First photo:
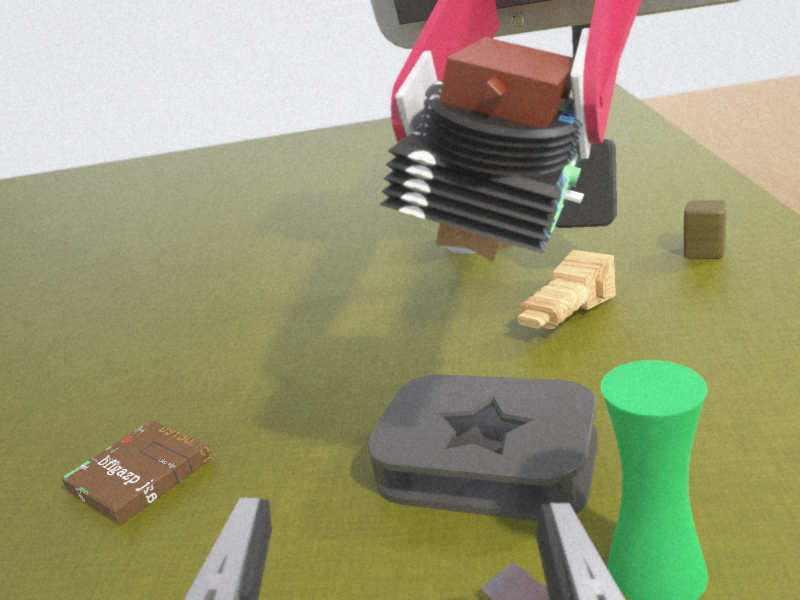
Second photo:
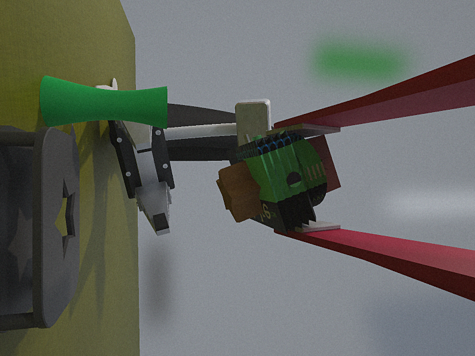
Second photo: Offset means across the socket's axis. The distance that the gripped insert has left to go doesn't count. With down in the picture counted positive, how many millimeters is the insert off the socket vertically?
-8 mm
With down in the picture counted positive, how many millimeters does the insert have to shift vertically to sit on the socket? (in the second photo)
8 mm
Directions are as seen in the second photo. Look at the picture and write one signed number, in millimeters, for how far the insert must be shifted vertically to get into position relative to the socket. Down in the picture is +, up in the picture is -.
+8 mm
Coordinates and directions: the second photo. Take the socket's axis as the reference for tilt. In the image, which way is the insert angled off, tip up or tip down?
Tip down
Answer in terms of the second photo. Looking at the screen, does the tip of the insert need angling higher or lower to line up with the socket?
Higher
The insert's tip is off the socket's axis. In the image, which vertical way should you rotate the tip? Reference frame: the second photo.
Up
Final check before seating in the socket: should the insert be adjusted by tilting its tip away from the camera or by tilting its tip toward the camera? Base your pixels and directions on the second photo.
It should be adjusted by tilting its tip 1.8° toward the camera.
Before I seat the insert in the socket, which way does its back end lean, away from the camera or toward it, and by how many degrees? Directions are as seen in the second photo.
Toward the camera, by 1.8 degrees.
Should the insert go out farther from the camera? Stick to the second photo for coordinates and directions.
No
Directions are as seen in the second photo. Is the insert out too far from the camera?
Yes
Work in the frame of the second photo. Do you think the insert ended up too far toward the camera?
No
